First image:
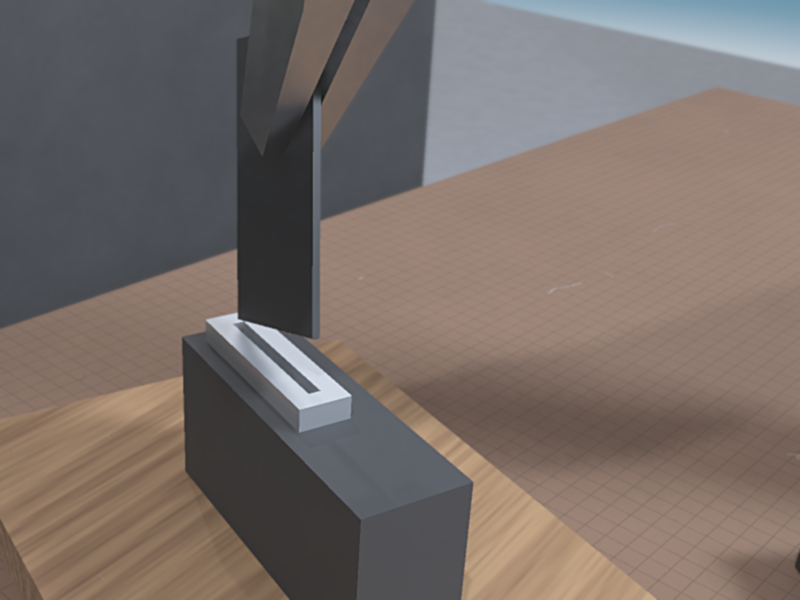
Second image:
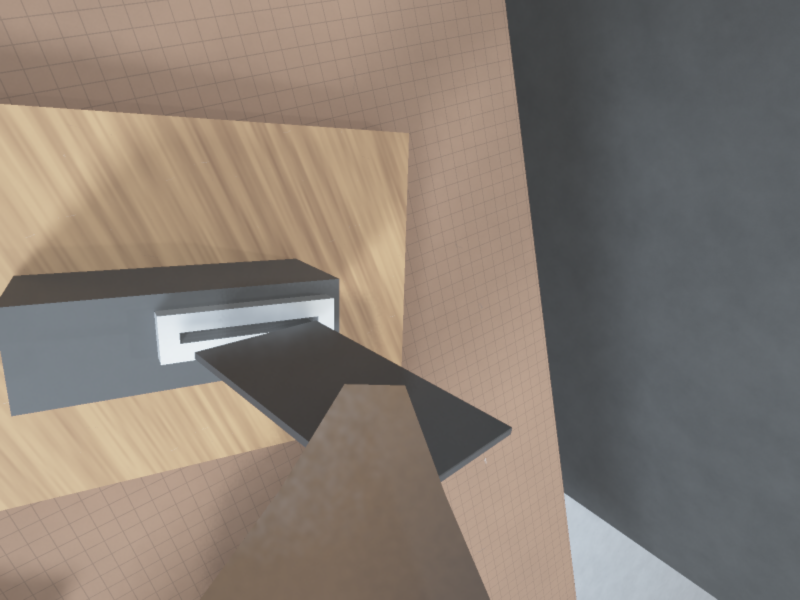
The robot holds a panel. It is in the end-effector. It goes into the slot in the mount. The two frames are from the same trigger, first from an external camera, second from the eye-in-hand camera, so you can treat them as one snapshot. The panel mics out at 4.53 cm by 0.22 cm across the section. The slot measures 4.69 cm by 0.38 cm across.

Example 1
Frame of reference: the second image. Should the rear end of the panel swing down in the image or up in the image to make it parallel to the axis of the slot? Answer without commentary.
Up
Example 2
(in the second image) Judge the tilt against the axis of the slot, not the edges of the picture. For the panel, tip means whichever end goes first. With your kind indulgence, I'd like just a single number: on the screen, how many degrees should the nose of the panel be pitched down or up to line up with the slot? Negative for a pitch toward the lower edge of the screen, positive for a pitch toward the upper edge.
-9°
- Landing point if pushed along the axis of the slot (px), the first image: [275, 355]
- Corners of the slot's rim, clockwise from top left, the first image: [232, 323], [244, 321], [320, 390], [308, 394]
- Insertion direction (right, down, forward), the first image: [-0.06, 0.90, 0.43]
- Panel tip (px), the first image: [276, 328]
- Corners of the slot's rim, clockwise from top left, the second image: [179, 332], [318, 316], [318, 326], [180, 344]
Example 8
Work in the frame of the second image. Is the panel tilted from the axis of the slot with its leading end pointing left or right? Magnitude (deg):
Left, 17°
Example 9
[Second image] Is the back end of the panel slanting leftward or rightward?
It slants rightward.
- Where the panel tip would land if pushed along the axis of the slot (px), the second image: [253, 330]
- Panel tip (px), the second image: [260, 337]
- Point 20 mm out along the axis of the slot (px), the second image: [271, 346]
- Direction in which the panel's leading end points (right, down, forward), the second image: [-0.72, -0.32, 0.61]
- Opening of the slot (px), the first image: [274, 355]
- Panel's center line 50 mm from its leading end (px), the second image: [365, 404]
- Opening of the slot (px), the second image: [253, 329]
